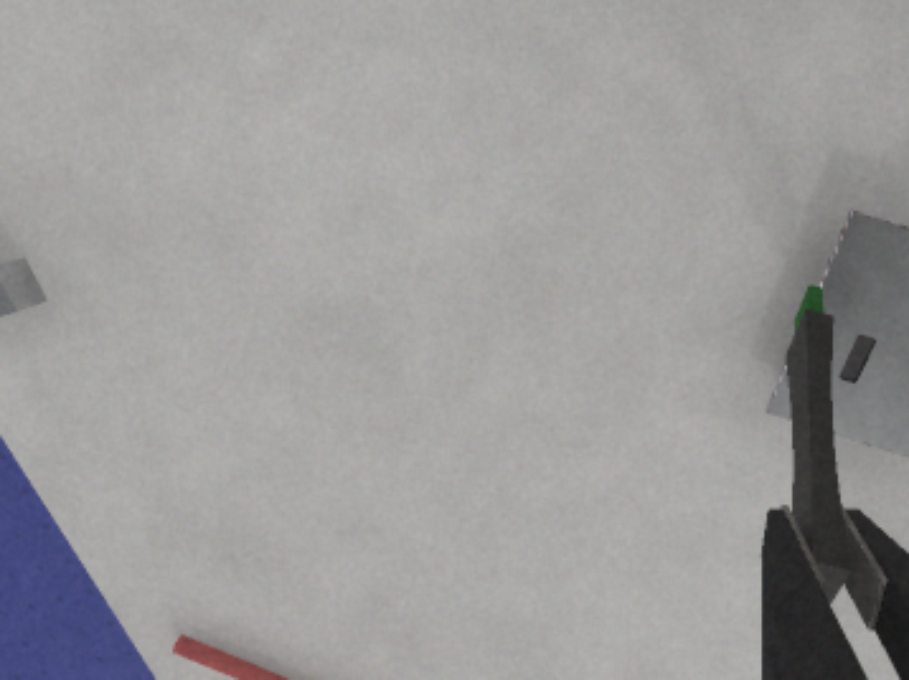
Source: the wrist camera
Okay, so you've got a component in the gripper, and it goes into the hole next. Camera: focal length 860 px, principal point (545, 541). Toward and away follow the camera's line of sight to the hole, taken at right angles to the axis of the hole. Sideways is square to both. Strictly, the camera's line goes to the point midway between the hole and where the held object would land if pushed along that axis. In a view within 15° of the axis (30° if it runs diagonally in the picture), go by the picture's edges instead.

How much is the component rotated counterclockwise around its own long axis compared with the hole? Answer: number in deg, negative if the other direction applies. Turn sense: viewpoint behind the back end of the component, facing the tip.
4
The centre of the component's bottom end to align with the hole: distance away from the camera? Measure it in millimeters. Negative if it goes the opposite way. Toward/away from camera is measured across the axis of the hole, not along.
18
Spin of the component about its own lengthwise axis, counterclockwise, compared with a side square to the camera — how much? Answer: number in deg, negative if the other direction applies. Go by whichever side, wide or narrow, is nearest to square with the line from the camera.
-22
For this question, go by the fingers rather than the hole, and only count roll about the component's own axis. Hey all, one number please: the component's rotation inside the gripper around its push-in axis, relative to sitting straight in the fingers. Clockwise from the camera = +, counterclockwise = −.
8°
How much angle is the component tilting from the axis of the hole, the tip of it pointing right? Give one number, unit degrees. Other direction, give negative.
12
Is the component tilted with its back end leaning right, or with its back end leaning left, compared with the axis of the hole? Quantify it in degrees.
Left, 12 deg
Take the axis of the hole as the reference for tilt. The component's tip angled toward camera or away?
toward
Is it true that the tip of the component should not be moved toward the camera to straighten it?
Yes
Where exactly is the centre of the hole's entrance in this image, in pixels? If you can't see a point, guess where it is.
(857, 359)
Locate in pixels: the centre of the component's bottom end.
(807, 304)
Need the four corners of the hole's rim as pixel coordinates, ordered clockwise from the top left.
(858, 333), (877, 339), (856, 384), (838, 378)
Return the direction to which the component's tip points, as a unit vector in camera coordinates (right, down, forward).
[0.19, -0.72, 0.67]
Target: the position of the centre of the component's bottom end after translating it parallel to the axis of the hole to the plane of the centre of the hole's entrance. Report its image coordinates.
(807, 302)
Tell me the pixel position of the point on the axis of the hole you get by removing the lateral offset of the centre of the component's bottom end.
(858, 361)
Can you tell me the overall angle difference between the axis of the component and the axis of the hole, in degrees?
18 deg
